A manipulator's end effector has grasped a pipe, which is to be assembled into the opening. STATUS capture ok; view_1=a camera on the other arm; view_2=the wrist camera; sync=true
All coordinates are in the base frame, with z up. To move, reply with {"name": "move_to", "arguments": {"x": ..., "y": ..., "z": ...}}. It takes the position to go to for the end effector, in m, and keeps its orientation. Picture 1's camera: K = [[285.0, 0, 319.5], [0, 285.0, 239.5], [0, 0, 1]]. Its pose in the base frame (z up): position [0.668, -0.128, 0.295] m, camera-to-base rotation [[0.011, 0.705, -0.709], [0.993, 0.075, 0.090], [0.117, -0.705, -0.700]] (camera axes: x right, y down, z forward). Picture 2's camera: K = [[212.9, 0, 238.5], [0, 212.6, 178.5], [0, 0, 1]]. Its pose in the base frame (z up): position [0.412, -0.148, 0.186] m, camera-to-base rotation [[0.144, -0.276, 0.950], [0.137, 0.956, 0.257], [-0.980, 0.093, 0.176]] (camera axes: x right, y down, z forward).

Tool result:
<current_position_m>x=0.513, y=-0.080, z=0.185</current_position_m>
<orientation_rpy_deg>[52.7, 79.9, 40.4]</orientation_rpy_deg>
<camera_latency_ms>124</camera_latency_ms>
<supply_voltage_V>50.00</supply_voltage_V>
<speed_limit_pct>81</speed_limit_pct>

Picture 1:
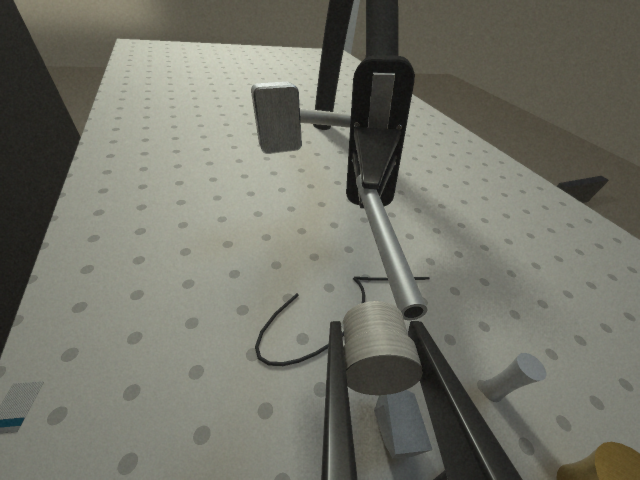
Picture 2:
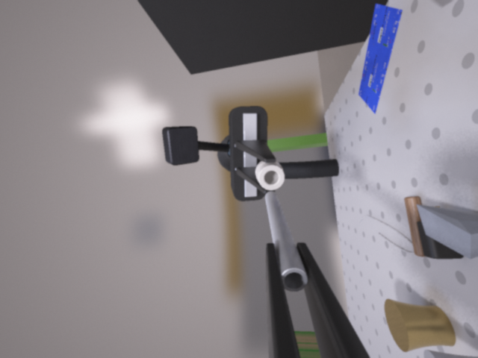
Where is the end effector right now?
x=0.513, y=-0.080, z=0.185
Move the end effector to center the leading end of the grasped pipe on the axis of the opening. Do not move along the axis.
{"name": "move_to", "arguments": {"x": 0.513, "y": -0.098, "z": 0.182}}
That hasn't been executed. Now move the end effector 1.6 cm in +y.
{"name": "move_to", "arguments": {"x": 0.513, "y": -0.064, "z": 0.185}}
